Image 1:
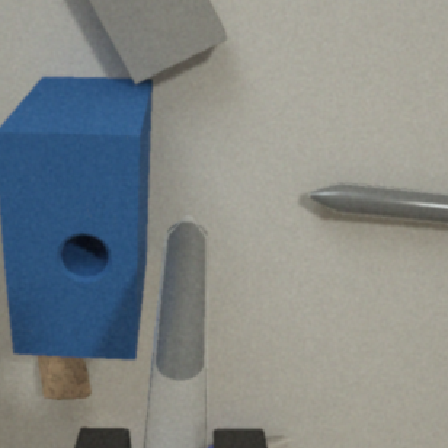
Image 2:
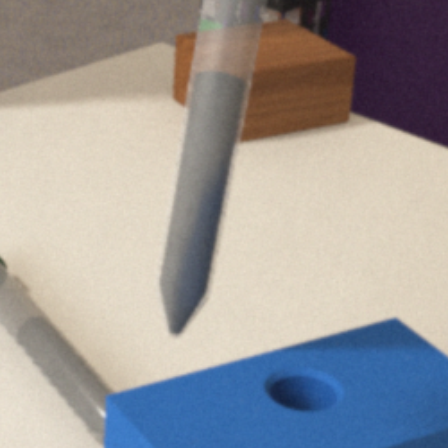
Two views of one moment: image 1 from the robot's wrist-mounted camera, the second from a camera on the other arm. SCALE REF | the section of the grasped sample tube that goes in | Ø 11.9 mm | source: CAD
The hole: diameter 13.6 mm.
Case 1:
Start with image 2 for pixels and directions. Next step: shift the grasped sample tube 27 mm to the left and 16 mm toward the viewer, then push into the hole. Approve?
Not yet. That move goes the wrong way. Swing the grasped sample tube's tail end 6° to the left and 3° toward the viewer, pivoting on its tip. Move the grasped sample tube 27 mm to the right and 16 mm toward the viewer. Then guide it straight in.
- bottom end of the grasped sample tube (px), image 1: x=188, y=220
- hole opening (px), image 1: x=84, y=258
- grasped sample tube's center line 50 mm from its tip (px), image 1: x=180, y=339
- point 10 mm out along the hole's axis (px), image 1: x=79, y=275
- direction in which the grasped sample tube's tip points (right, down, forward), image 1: [0.00, -0.60, 0.80]
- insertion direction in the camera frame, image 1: [-0.03, -0.51, 0.86]
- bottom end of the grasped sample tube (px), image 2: x=174, y=334
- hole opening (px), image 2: x=304, y=389
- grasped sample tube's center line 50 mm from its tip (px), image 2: x=214, y=115
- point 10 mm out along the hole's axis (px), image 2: x=308, y=346
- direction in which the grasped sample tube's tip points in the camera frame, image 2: [-0.16, 0.91, 0.39]
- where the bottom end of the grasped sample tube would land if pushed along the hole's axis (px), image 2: x=174, y=336
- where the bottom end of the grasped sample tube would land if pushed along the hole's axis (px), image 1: x=188, y=219
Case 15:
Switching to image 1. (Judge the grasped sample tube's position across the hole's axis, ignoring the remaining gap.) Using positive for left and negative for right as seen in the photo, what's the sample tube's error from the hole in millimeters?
-27 mm
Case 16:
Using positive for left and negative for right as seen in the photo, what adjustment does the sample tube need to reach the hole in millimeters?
+27 mm
